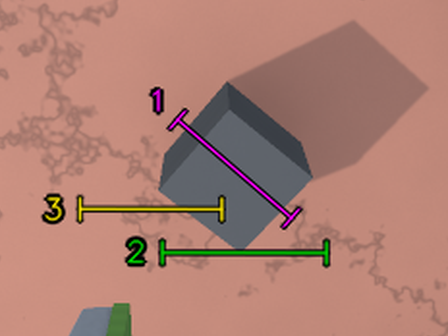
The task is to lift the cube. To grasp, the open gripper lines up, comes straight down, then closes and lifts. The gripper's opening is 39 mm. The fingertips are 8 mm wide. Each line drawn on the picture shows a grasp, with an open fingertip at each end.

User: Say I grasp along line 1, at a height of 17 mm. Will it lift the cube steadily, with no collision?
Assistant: Yes
